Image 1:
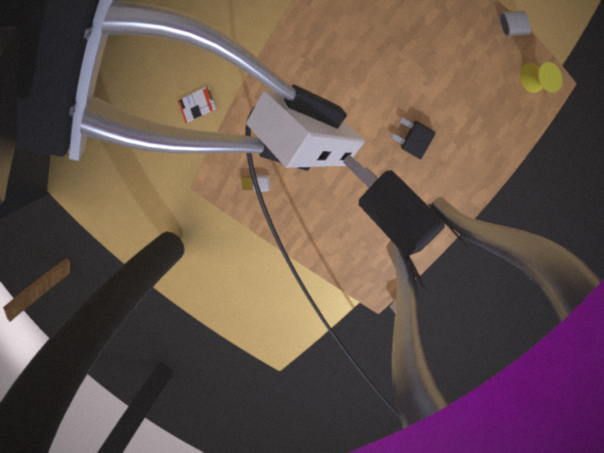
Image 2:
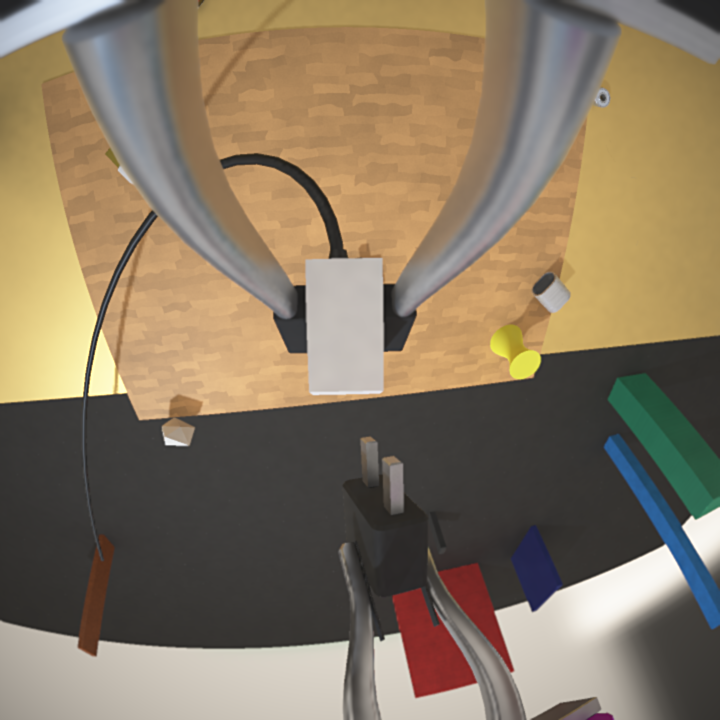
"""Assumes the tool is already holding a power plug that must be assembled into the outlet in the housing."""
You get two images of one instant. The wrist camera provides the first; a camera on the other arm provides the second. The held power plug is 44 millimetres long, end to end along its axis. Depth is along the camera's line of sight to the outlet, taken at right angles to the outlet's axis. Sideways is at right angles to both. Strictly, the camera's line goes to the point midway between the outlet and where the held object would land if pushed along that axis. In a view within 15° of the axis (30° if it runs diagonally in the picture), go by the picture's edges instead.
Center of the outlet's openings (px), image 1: (335, 156)
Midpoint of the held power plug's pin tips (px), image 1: (357, 165)
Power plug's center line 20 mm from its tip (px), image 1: (389, 197)
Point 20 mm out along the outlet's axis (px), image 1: (361, 181)
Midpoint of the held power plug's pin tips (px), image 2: (379, 448)
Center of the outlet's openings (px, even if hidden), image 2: (340, 372)
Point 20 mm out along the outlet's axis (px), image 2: (341, 426)
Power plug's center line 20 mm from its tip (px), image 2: (381, 505)
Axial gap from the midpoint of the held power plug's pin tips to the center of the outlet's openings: 20.9 mm
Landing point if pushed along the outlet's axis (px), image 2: (379, 384)
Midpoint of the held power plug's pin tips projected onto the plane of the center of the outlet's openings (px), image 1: (326, 135)
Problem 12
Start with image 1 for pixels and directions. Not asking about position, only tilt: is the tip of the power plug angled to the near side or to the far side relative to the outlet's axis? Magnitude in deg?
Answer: 3 degrees to the far side
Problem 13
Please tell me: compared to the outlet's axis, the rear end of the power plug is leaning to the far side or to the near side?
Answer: Near side
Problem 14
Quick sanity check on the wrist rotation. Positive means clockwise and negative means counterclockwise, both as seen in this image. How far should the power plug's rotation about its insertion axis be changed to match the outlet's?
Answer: -15°
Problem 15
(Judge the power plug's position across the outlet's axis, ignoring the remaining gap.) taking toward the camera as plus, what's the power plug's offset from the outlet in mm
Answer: +23.5 mm
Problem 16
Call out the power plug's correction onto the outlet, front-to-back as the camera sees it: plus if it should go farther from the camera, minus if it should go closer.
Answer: +23.5 mm
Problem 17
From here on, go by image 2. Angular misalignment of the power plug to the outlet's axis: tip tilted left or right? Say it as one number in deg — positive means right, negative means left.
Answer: -2
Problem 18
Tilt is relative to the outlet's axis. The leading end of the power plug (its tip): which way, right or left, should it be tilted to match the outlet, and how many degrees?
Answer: Right, 2°
